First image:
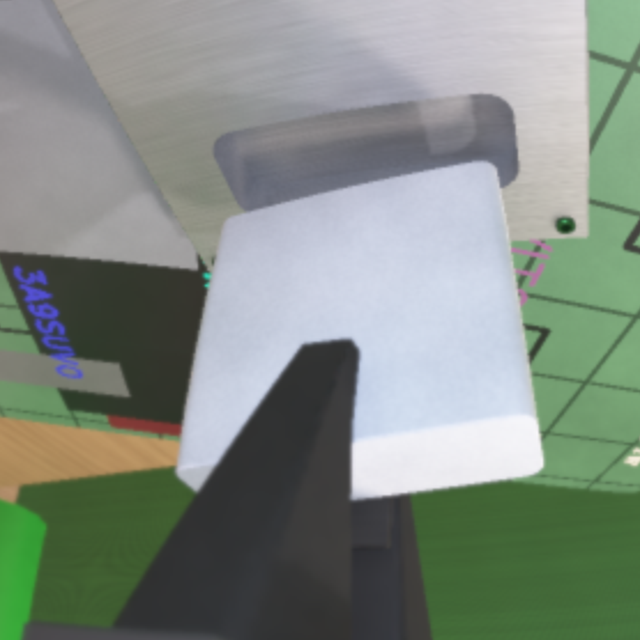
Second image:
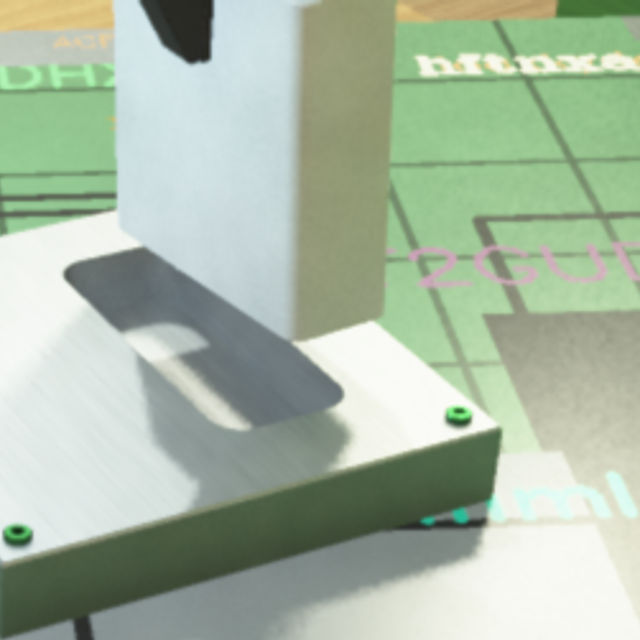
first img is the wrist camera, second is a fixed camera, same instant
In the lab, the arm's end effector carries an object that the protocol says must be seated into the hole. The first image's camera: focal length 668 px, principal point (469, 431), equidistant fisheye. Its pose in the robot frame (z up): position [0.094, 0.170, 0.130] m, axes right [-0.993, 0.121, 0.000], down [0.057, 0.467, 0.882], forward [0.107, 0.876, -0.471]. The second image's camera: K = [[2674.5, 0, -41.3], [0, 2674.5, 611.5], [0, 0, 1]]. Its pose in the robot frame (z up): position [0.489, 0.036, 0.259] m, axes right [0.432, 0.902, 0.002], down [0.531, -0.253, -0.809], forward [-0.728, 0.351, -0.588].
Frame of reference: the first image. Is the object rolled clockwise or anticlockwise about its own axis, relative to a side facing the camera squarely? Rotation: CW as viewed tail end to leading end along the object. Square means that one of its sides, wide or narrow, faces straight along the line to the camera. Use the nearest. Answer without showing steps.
anticlockwise

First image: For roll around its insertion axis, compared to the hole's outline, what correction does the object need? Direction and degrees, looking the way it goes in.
Clockwise 3°

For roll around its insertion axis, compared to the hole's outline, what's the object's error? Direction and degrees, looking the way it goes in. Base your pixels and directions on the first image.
Counterclockwise 3°

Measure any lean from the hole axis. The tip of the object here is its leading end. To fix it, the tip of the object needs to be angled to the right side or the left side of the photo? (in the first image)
It needs to be angled to the right side.

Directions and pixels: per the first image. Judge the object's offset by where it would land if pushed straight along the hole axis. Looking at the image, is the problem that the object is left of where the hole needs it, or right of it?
It's right of it.

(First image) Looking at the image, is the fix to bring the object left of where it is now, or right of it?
The fix is to bring it left.

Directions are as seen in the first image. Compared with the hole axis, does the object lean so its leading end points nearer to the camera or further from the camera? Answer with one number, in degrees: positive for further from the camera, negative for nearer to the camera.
3

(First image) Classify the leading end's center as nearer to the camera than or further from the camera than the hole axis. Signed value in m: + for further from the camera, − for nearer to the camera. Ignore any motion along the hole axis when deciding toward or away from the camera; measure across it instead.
0.008

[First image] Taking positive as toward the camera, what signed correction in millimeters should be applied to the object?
+8 mm
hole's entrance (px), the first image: (363, 158)
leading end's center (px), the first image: (363, 221)
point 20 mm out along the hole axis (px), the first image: (353, 220)
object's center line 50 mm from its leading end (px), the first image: (357, 421)
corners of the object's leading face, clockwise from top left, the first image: (218, 219), (494, 157), (507, 229), (255, 279)
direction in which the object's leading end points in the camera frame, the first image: [-0.07, -0.87, 0.49]
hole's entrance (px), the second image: (198, 331)
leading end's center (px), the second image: (246, 269)
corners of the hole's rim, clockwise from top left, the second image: (50, 267), (173, 238), (359, 400), (226, 435)
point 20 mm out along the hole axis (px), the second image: (204, 232)
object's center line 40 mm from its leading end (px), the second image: (248, 56)
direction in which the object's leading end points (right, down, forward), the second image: [0.05, 0.84, 0.54]
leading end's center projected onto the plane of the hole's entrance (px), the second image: (242, 323)
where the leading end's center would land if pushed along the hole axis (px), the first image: (368, 187)
